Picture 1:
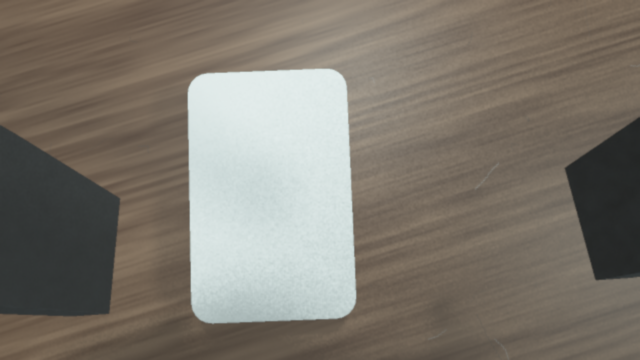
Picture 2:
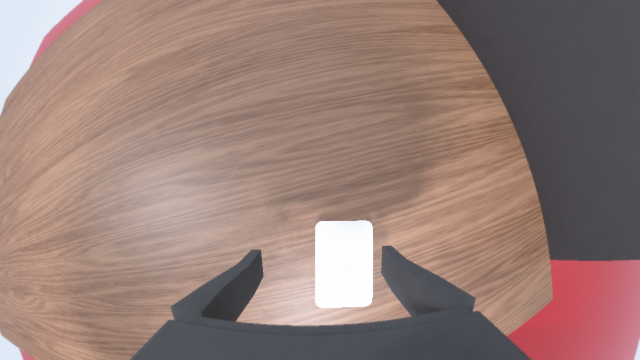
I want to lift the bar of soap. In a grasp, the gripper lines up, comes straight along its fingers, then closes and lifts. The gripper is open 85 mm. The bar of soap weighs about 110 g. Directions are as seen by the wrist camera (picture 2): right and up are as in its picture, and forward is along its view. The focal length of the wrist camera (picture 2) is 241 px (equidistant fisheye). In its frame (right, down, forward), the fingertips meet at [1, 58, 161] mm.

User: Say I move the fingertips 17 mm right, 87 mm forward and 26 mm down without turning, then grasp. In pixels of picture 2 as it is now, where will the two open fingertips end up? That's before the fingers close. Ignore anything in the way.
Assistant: [297, 259] and [376, 256]

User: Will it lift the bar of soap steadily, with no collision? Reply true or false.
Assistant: true
